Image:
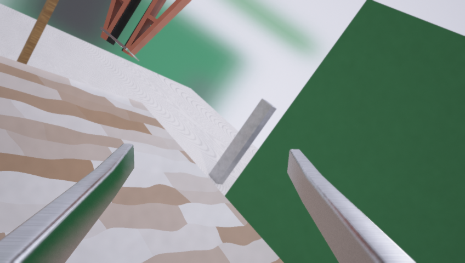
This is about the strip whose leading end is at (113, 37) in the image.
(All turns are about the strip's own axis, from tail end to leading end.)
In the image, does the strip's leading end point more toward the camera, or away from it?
Toward
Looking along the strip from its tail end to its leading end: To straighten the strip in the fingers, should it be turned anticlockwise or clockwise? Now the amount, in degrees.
7 degrees clockwise
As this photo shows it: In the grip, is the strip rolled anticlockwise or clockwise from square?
Clockwise
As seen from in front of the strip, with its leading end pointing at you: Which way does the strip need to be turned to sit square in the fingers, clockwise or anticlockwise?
Anticlockwise
